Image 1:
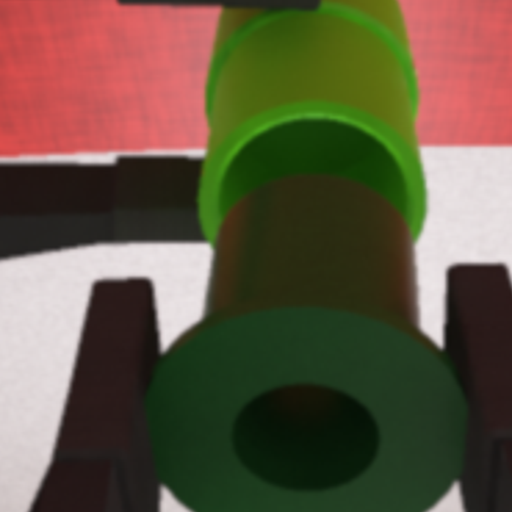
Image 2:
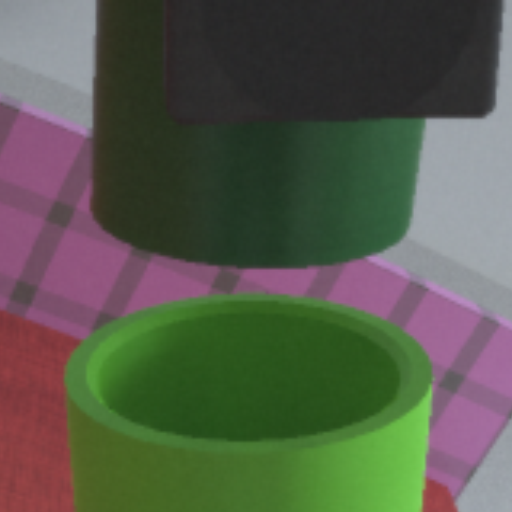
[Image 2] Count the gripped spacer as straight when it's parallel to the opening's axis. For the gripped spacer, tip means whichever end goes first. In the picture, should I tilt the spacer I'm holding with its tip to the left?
No
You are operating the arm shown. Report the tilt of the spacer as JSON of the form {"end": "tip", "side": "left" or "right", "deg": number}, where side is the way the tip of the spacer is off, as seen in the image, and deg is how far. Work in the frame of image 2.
{"end": "tip", "side": "left", "deg": 3}
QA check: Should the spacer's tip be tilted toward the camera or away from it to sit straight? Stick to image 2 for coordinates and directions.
The tip should be tilted 2° toward the camera.
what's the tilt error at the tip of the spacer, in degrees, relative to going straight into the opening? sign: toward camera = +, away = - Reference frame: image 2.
-2°
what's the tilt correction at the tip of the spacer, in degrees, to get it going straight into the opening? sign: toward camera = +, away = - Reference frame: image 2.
+2°
